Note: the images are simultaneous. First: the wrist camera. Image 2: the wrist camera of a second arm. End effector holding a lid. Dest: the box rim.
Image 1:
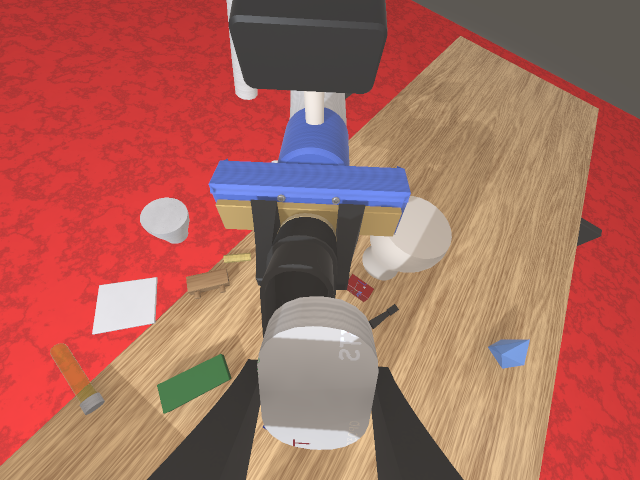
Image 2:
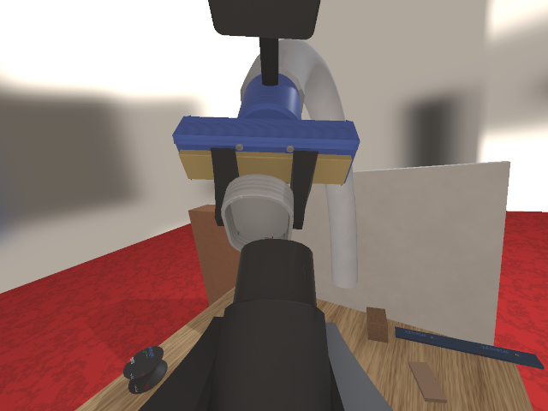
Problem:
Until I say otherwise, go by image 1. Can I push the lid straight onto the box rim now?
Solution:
No. Move the lid 10.8 mm left and 0.9 mm to the near side. Then push it straight on.
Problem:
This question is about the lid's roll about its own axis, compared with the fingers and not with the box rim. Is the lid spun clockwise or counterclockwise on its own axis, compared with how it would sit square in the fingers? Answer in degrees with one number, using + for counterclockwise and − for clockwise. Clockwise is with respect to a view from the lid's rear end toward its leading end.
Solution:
0
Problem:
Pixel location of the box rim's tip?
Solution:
(296, 316)
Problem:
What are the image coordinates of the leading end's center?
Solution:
(318, 361)
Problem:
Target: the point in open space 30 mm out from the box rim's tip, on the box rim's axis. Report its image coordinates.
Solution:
(286, 375)
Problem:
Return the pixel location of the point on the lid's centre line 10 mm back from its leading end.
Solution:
(316, 385)
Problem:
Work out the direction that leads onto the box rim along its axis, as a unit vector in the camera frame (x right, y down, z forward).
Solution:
[0.04, -0.41, 0.91]
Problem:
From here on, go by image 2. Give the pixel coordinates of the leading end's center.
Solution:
(258, 231)
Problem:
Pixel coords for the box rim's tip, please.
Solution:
(276, 267)
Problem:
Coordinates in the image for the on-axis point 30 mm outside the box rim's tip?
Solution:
(278, 218)
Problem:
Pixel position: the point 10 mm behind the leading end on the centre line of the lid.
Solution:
(260, 217)
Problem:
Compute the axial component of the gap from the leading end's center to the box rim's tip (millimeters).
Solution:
21.8 mm
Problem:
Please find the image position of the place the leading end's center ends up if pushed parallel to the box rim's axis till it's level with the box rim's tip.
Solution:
(254, 268)
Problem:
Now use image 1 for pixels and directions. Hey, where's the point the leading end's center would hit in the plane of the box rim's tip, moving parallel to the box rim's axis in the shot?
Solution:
(319, 320)
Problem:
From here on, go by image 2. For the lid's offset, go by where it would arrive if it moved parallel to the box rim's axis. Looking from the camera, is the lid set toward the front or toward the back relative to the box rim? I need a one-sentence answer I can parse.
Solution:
It is set toward the back.
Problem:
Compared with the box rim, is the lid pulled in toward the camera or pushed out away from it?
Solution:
Pushed out
